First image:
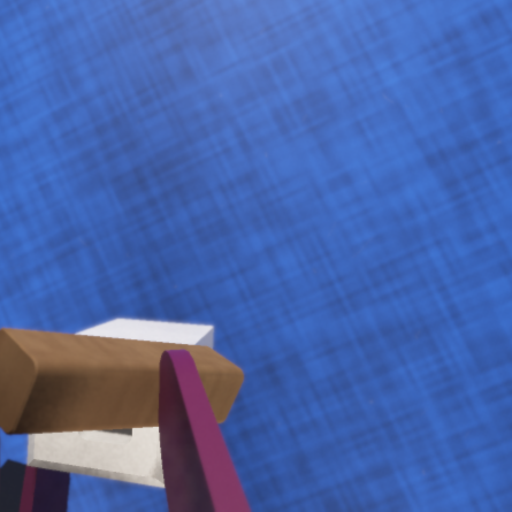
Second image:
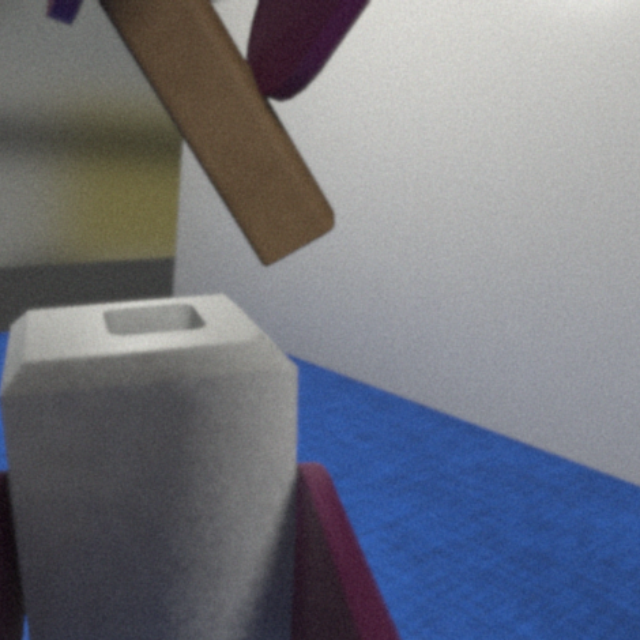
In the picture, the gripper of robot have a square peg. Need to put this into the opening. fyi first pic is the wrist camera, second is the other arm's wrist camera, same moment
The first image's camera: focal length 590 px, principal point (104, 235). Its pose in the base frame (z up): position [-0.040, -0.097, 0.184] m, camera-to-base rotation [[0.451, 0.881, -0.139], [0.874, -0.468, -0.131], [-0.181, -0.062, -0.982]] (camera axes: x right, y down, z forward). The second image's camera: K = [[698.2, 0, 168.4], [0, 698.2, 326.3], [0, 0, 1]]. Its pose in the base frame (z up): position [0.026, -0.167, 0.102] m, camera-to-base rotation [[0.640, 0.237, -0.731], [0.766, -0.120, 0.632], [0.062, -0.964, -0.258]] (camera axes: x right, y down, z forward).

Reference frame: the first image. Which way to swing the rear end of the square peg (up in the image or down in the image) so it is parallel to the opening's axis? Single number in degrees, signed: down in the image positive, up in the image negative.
+9
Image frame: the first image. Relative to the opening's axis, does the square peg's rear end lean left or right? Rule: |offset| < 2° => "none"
left
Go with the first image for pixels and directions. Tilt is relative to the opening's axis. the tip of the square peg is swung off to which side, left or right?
right
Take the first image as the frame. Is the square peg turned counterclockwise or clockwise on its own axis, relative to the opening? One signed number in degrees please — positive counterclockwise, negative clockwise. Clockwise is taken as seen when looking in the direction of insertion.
-23
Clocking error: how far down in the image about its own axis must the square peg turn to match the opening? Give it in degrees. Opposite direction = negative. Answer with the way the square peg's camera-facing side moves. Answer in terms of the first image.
-23
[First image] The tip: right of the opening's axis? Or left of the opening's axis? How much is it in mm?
18.8 mm right
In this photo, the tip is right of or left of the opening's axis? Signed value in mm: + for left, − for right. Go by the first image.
-18.8
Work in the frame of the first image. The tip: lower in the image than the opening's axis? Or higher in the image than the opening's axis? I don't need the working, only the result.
higher
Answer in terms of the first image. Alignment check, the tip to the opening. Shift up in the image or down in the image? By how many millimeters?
7.2 mm down
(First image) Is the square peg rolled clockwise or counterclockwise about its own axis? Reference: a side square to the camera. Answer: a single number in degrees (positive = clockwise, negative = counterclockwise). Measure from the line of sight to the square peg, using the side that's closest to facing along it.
+31
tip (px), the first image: (213, 383)
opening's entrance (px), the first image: (105, 413)
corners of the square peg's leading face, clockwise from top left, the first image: (203, 342), (248, 373), (223, 427), (181, 393)
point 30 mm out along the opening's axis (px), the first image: (33, 474)
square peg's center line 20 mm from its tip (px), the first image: (121, 381)
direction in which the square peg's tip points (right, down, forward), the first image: [0.72, 0.18, 0.67]
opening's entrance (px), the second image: (152, 318)
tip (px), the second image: (300, 239)
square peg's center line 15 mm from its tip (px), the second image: (230, 124)
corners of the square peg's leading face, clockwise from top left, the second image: (268, 248), (335, 210), (336, 229), (262, 270)
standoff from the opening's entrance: 5.4 mm
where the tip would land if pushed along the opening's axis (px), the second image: (299, 285)
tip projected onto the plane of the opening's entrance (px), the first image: (216, 377)
